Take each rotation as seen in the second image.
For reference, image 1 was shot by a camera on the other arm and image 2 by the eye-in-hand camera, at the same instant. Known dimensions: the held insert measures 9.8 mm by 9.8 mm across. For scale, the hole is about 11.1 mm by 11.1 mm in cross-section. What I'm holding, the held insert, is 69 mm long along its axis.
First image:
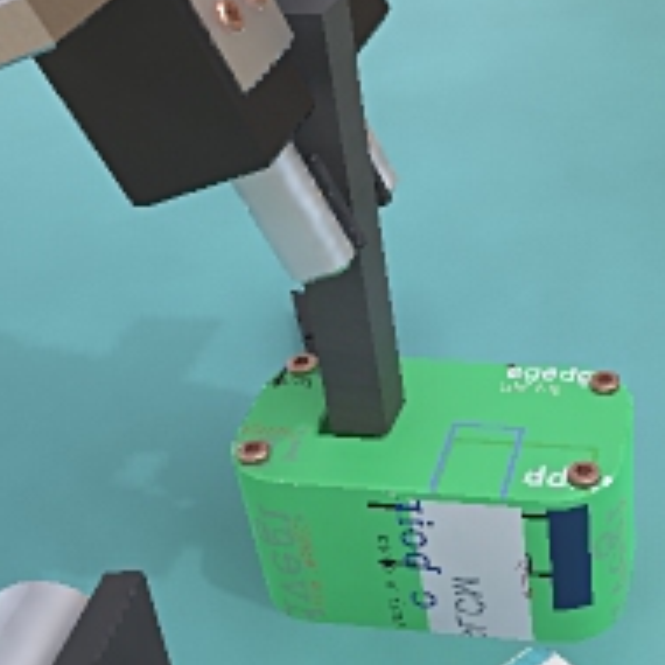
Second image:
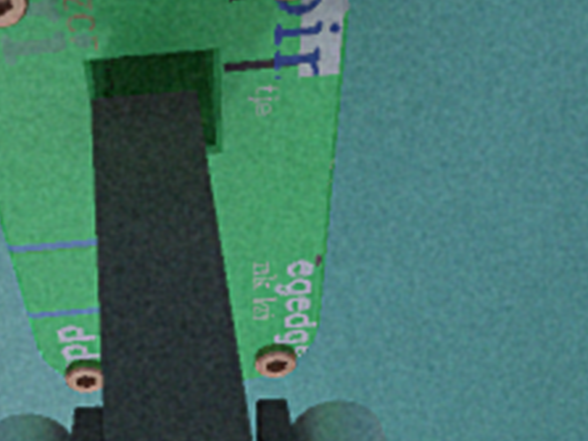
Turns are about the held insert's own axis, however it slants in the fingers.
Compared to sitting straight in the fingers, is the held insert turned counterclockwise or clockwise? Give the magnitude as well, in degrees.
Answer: 0°
